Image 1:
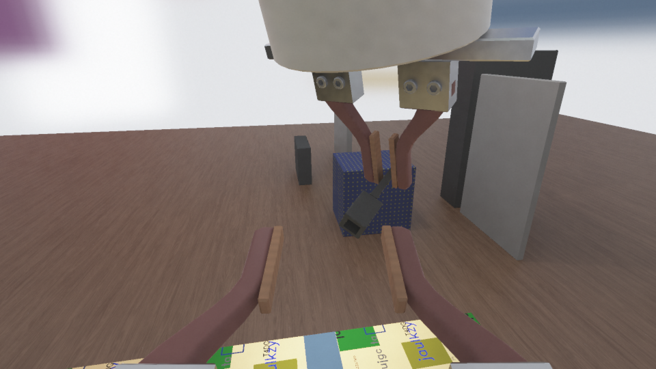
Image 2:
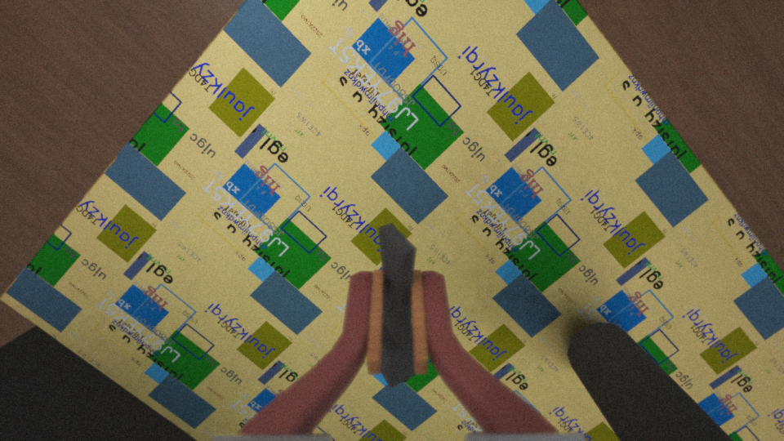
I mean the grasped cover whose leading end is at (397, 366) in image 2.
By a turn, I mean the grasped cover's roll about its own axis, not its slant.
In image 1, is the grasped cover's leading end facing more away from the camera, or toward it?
Toward
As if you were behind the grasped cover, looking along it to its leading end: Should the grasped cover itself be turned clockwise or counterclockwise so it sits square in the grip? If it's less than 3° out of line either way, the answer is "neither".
Clockwise
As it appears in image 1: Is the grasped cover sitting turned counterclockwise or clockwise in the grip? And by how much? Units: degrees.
Clockwise, 30°
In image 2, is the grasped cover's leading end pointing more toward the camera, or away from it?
Away
